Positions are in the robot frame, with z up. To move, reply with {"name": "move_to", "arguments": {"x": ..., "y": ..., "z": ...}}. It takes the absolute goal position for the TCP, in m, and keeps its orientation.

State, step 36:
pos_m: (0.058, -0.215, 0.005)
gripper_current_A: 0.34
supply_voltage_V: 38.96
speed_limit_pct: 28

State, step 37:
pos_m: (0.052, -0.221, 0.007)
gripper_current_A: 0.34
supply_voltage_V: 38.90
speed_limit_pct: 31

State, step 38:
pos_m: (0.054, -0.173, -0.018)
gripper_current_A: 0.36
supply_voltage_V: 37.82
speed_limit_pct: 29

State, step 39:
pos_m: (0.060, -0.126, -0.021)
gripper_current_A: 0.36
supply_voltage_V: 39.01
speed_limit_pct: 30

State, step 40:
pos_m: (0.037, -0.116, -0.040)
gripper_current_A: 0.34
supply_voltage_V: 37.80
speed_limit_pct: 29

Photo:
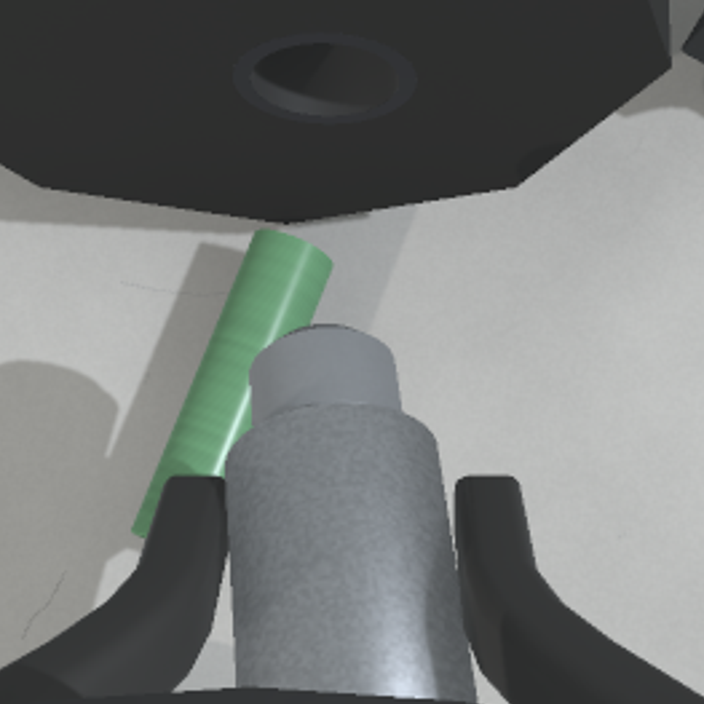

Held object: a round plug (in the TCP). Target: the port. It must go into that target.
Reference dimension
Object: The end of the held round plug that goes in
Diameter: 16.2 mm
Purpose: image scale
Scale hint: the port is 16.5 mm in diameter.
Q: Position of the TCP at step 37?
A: (0.052, -0.221, 0.007)
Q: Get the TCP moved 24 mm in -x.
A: {"name": "move_to", "arguments": {"x": 0.013, "y": -0.116, "z": -0.040}}
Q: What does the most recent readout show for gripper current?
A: 0.34 A
